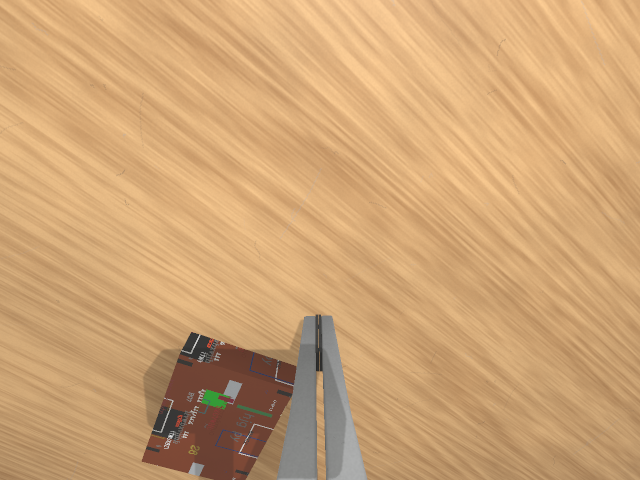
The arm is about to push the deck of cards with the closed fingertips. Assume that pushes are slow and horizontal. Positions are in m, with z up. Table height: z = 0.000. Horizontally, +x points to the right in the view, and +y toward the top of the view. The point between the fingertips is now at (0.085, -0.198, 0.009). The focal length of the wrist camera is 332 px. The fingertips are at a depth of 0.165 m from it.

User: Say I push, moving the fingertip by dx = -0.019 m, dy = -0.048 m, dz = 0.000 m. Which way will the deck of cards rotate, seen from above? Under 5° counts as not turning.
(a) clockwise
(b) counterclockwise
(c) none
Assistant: a

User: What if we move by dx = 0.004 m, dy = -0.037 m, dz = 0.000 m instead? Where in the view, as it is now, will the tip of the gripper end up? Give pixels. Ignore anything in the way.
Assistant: (325, 380)

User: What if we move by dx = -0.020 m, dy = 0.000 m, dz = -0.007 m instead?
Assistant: (279, 315)
